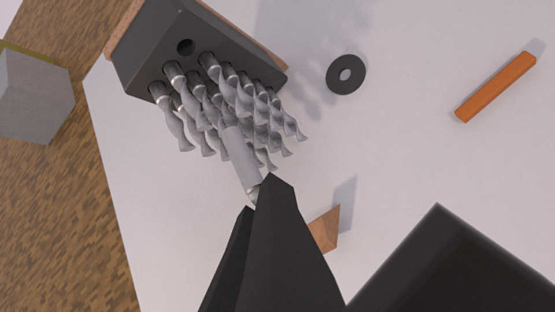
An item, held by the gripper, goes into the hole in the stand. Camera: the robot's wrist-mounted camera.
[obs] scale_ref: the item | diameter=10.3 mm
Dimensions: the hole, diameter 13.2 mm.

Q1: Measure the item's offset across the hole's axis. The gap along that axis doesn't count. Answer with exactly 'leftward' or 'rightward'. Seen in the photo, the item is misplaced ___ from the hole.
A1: leftward
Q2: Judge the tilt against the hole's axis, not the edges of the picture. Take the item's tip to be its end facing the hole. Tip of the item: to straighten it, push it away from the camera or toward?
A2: Away
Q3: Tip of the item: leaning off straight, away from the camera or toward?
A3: Toward
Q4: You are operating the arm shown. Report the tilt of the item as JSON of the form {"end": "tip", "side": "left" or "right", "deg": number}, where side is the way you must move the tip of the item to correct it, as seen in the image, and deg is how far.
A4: {"end": "tip", "side": "left", "deg": 6}
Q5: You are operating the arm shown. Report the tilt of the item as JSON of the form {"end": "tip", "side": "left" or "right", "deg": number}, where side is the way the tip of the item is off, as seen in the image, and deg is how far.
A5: {"end": "tip", "side": "right", "deg": 6}
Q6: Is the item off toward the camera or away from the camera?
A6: toward the camera
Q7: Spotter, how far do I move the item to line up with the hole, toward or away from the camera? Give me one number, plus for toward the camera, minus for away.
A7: -10 mm
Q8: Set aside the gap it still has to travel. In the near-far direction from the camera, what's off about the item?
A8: It's too near the camera.
